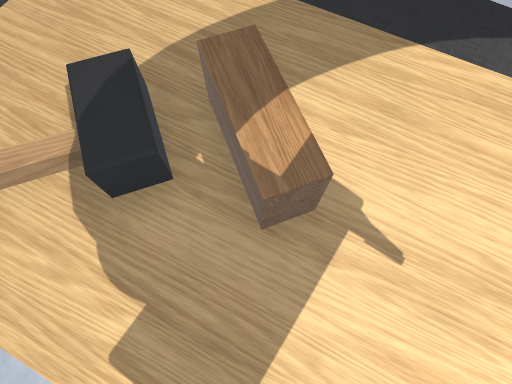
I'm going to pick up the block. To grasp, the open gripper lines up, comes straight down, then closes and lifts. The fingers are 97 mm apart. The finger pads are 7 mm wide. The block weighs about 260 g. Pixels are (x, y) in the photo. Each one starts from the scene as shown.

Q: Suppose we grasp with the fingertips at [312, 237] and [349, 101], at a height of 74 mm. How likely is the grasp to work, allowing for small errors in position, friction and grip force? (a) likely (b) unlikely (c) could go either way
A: b

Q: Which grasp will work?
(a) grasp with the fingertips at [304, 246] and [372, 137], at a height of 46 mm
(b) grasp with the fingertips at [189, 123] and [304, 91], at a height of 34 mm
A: (b)

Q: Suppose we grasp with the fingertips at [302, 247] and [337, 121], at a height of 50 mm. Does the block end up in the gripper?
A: No
